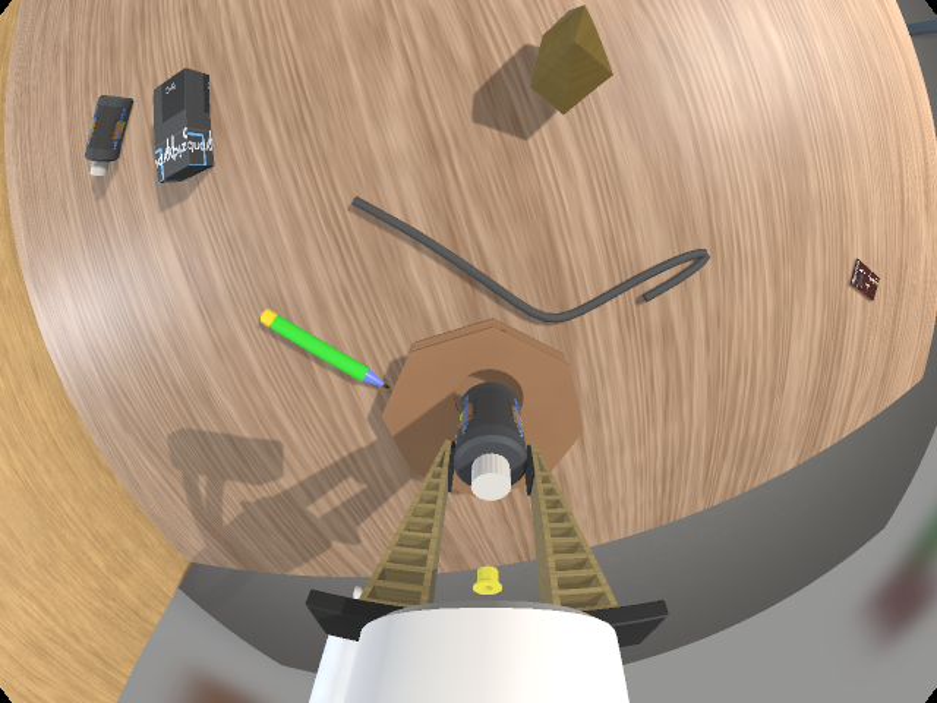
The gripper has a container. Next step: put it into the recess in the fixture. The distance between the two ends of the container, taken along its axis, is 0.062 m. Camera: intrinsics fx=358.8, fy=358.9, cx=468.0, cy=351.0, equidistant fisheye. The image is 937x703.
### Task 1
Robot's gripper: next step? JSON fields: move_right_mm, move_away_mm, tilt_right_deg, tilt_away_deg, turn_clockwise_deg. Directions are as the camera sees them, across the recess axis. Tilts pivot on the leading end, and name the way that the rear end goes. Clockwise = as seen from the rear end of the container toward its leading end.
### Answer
{"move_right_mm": -0.1, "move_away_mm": 1.4, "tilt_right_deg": 0, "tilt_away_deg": 0, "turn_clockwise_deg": 0}

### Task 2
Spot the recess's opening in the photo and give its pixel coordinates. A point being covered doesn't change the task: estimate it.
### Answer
(489, 400)

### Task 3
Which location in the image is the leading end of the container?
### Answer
(489, 406)

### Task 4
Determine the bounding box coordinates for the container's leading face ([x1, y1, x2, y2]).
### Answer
[463, 383, 515, 427]

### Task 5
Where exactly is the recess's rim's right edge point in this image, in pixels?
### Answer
(523, 399)

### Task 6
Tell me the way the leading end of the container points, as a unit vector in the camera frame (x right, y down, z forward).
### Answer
[0.04, -0.39, 0.92]

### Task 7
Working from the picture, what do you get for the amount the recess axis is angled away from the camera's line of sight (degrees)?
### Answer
31.1°

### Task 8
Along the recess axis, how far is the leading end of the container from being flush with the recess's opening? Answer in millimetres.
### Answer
9 mm

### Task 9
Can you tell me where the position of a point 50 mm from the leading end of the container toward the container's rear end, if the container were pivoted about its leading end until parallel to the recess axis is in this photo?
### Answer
(489, 468)

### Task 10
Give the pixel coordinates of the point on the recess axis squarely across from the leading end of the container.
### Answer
(489, 408)

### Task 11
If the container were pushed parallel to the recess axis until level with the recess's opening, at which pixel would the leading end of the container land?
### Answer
(489, 397)
